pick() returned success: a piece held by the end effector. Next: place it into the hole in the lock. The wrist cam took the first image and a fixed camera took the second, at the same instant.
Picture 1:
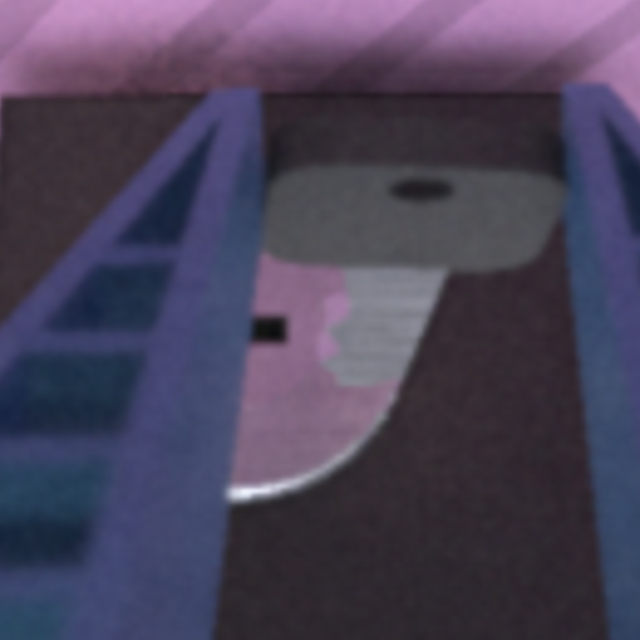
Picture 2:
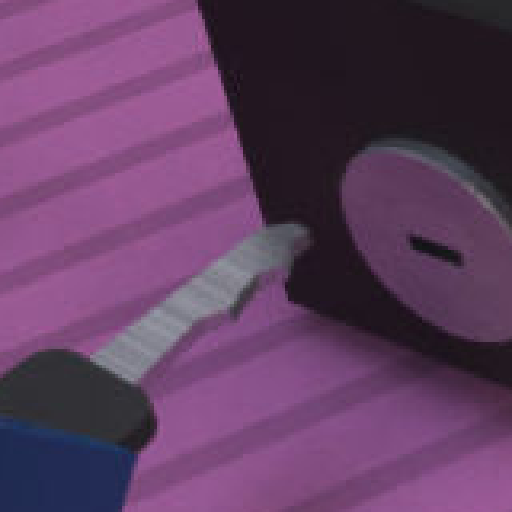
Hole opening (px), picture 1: [240, 330]
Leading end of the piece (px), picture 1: [351, 373]
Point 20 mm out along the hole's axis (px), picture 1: [230, 243]
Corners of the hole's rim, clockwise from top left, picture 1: [193, 316], [288, 315], [288, 343], [192, 345]
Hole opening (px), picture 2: [435, 250]
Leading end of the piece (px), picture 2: [303, 233]
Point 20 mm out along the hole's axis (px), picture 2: [331, 355]
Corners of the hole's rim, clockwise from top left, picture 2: [406, 231], [461, 251], [464, 268], [410, 248]
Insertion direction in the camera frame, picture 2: [0.53, -0.67, 0.53]
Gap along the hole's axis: 11.0 mm
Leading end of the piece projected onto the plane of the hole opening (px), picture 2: [362, 177]
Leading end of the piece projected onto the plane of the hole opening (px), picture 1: [350, 414]

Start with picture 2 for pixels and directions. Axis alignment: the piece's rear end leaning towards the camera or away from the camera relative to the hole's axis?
Away

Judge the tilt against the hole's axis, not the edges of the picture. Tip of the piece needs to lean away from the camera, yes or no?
Yes

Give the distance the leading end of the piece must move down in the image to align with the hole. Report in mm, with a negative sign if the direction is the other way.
11.9

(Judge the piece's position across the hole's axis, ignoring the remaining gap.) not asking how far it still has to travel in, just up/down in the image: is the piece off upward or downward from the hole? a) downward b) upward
b

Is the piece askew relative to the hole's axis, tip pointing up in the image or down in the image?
Down

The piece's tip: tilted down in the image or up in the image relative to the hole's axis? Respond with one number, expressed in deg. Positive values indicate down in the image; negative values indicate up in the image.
5

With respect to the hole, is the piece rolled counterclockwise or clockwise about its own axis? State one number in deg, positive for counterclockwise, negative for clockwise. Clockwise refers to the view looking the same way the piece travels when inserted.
-1

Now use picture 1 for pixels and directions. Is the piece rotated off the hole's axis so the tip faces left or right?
Left
